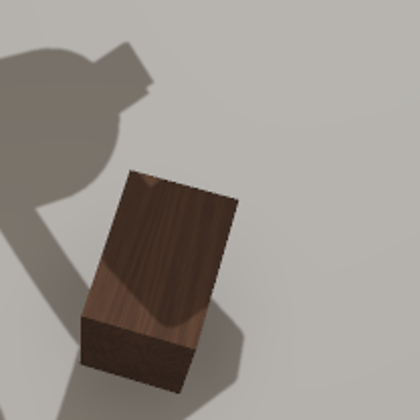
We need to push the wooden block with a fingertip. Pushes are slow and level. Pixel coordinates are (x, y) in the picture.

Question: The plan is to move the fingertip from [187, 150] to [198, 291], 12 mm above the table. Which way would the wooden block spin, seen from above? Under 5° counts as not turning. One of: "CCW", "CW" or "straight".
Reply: CW
